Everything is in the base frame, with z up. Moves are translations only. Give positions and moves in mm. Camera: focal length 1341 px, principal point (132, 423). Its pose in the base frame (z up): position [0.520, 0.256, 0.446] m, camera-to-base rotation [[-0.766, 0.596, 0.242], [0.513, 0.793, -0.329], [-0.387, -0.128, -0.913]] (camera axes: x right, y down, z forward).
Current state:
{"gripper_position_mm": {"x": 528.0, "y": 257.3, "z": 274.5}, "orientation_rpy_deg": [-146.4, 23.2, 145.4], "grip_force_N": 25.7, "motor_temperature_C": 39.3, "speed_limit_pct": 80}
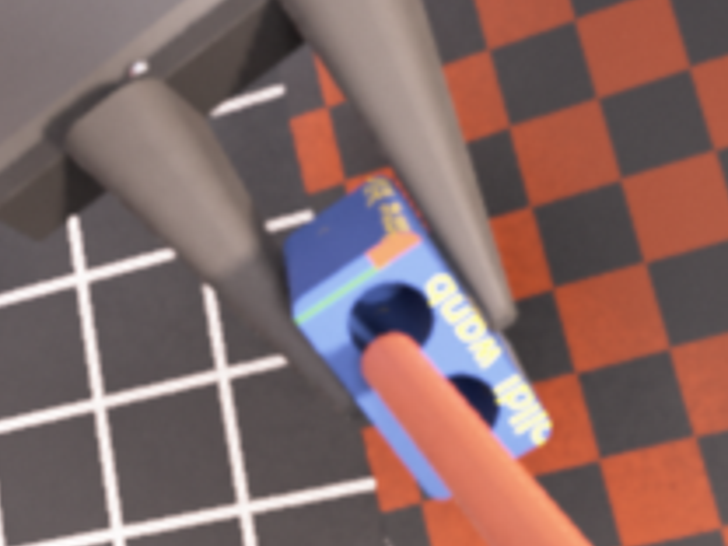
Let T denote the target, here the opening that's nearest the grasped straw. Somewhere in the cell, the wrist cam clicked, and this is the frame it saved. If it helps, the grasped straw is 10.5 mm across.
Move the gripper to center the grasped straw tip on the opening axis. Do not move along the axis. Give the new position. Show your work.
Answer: Now at {"x": 528.0, "y": 257.3, "z": 274.5}
Move by {"x": -3.9, "y": -3.4, "z": 3.1}
x: 528.0 - 3.9 = 524.1
y: 257.3 - 3.4 = 253.9
z: 274.5 + 3.1 = 277.6
Answer: {"x": 524.1, "y": 253.9, "z": 277.6}
